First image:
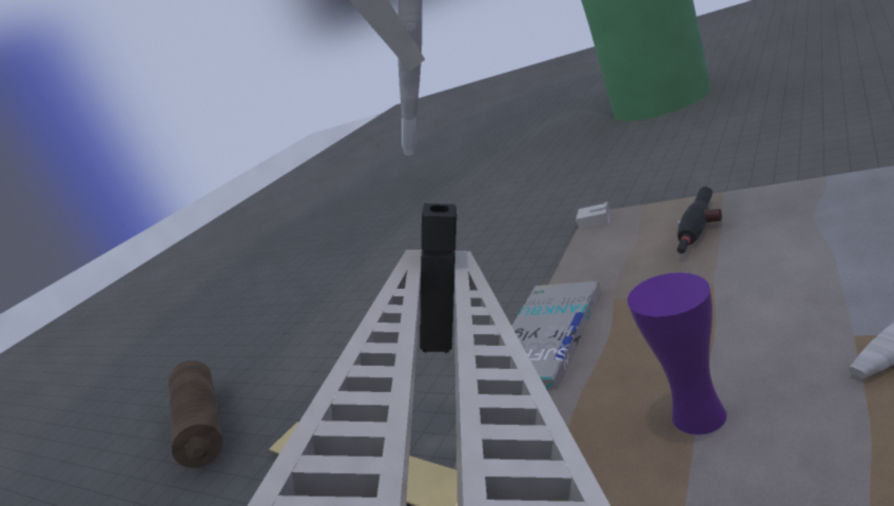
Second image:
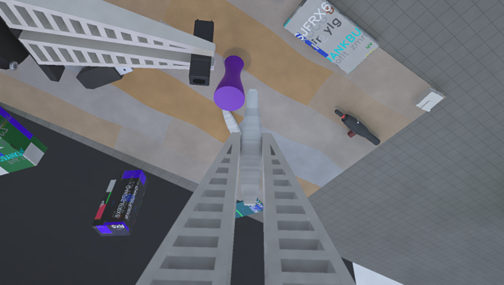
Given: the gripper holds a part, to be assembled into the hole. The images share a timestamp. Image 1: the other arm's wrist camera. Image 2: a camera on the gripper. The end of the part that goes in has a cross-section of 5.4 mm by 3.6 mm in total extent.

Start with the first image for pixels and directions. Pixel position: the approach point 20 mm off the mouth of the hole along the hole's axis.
[441, 122]
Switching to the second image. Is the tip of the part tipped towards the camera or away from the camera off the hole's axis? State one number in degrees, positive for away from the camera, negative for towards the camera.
0
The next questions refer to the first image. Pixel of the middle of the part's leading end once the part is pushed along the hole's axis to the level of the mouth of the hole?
[408, 182]
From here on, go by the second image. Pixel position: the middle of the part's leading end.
[252, 90]
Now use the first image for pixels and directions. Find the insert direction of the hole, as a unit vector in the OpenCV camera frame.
[-0.03, 0.94, 0.34]
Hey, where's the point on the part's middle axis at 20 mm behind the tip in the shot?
[409, 77]
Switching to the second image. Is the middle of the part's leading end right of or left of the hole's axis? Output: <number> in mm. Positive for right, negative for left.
+26.0
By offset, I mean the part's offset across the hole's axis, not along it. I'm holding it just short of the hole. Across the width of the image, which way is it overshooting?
To the right.
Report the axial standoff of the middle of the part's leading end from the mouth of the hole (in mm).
7.8
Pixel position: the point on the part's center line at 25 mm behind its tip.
[251, 139]
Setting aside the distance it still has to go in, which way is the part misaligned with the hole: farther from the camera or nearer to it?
Nearer
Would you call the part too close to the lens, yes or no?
Yes
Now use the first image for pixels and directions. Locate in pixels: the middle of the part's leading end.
[408, 154]
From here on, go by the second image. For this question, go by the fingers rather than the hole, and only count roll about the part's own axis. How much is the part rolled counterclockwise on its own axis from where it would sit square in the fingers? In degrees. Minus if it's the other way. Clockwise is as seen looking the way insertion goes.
0
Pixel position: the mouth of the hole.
[199, 81]
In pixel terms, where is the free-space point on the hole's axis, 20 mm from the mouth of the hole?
[195, 117]
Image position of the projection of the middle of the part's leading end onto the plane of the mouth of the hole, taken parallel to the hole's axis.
[253, 75]
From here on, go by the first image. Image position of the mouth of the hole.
[439, 208]
